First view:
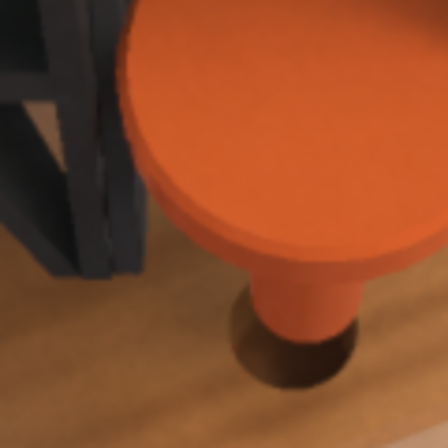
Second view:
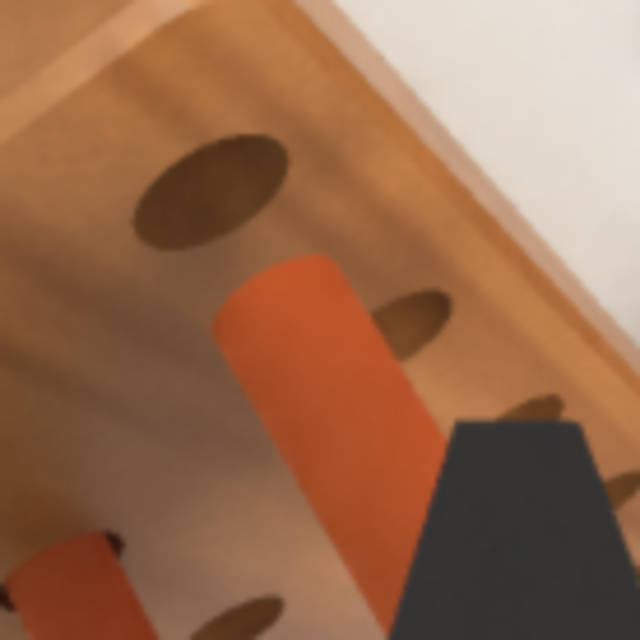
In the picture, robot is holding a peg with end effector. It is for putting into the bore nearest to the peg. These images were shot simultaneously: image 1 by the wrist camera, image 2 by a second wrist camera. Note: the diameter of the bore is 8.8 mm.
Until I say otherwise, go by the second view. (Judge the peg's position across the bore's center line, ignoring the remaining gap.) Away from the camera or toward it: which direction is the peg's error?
Toward the camera.
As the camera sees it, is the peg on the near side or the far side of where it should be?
the near side
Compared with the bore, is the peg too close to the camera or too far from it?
Too close
